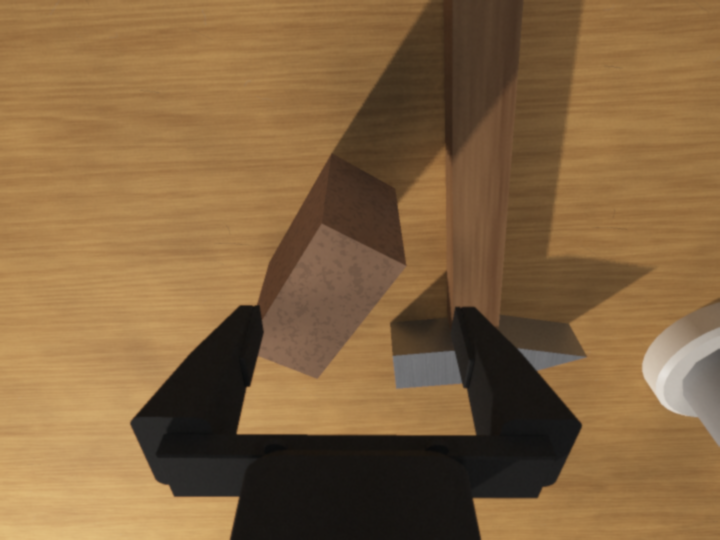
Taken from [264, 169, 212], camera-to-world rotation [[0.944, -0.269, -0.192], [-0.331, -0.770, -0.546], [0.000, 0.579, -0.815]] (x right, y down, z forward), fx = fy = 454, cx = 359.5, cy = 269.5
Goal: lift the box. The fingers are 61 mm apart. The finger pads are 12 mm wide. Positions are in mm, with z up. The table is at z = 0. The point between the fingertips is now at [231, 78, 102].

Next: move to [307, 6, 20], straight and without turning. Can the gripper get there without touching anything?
No.

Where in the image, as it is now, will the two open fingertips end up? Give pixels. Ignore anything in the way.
[483, 274] and [599, 274]

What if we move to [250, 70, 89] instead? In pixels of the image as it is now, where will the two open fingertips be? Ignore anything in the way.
[328, 295] and [504, 296]

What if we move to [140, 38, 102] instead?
[104, 444] and [254, 445]

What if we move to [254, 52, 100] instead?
[357, 351] and [533, 352]

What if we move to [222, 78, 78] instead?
[251, 280] and [417, 282]

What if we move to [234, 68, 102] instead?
[282, 338] and [466, 339]

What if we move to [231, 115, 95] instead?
[208, 209] and [419, 211]

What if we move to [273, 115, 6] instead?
[349, 84] and [491, 85]

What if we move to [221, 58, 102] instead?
[261, 366] and [436, 367]
